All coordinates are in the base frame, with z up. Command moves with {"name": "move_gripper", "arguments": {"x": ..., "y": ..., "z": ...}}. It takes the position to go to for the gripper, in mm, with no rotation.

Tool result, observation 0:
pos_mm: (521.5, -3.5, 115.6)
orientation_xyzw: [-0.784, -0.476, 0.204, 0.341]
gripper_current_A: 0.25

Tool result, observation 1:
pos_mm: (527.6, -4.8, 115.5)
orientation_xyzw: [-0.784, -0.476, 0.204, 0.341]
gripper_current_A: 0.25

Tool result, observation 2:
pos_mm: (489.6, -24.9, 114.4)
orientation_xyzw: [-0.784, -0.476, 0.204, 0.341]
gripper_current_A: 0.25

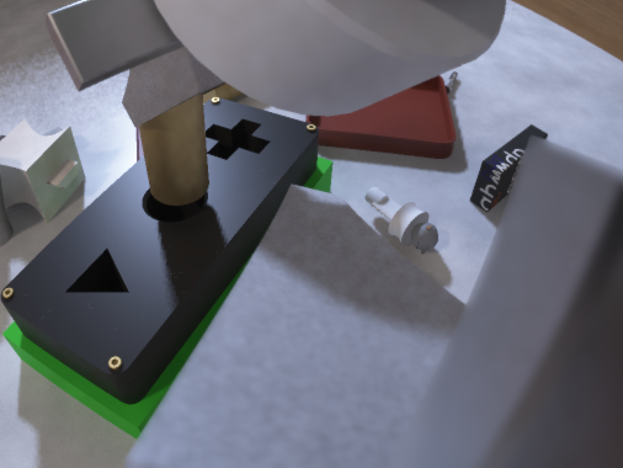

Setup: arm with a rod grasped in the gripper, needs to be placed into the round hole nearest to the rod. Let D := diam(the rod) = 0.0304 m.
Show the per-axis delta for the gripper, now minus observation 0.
(-31.9, -21.4, -1.2)

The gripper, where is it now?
(489.6, -24.9, 114.4)

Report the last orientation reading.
[-0.784, -0.476, 0.204, 0.341]

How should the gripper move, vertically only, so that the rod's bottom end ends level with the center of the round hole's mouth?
{"name": "move_gripper", "arguments": {"x": 489.6, "y": -24.9, "z": 103.1}}

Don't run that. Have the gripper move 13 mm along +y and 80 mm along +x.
{"name": "move_gripper", "arguments": {"x": 569.6, "y": -11.9, "z": 114.4}}
